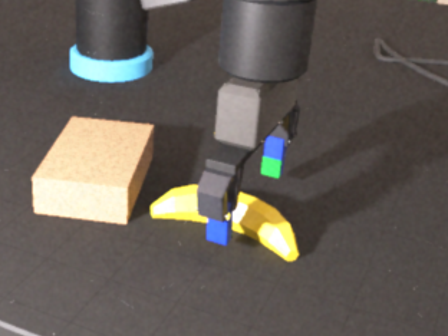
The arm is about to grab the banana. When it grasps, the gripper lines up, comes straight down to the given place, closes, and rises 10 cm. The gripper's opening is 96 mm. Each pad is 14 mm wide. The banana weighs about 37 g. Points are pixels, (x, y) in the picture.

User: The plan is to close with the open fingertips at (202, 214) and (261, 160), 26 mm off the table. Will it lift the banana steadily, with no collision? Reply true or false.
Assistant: false
